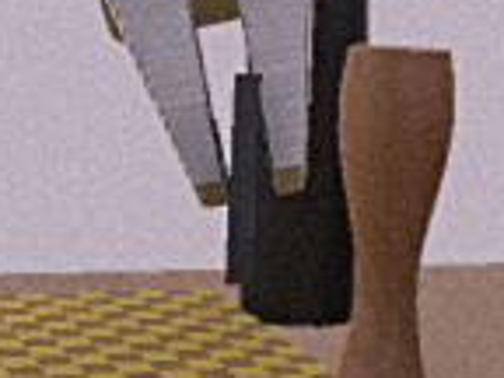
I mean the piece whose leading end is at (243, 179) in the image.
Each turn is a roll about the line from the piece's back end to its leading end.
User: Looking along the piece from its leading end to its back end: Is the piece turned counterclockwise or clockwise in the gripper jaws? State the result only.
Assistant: Clockwise
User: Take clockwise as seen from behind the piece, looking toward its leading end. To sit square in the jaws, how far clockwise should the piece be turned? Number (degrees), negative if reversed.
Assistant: +14.0
